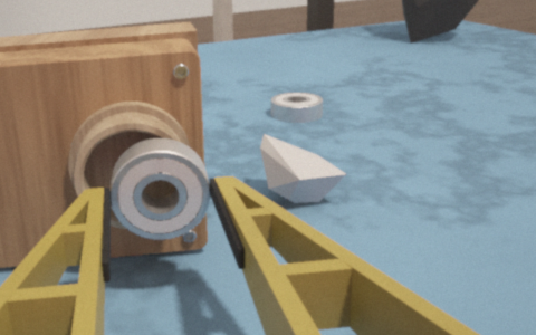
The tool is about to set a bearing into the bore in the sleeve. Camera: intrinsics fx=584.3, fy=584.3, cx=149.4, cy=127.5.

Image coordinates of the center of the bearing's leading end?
(159, 182)
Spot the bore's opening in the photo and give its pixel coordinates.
(132, 177)
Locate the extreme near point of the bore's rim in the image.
(125, 132)
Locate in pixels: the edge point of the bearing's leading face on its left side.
(112, 187)
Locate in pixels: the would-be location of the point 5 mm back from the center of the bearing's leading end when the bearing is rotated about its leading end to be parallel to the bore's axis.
(161, 190)
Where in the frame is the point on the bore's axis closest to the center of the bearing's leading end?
(132, 180)
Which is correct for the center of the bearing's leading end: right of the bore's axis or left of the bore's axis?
right
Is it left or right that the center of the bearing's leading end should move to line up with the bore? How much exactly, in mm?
6.9 mm left
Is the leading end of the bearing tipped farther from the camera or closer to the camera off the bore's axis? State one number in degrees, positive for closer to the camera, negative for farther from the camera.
2.2
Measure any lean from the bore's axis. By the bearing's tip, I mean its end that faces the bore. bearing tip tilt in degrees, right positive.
3.4
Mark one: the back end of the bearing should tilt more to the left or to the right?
right
